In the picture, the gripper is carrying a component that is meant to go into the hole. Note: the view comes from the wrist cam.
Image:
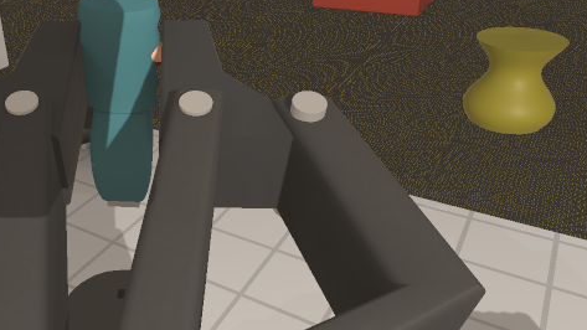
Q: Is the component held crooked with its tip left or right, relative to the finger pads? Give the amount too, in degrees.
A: Left, 2 deg
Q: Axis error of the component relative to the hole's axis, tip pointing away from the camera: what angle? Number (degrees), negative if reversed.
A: 17
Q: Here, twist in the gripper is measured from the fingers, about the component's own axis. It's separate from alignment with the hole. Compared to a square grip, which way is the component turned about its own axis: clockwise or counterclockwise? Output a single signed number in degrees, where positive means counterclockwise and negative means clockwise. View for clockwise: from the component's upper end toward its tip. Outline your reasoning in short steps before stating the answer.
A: Across its tip, its midline runs from [108, 202] to [140, 203]
Square in the fingers, that would run from [108, 202] to [140, 203]
So it's rolled about 0°
So: 0
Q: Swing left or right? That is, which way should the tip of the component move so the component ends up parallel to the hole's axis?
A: Right
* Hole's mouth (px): [133, 294]
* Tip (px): [124, 202]
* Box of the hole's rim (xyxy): [116, 289, 150, 299]
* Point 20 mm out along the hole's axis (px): [126, 223]
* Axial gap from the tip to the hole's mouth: 25.6 mm
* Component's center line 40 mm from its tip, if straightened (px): [105, 22]
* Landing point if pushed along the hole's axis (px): [133, 294]
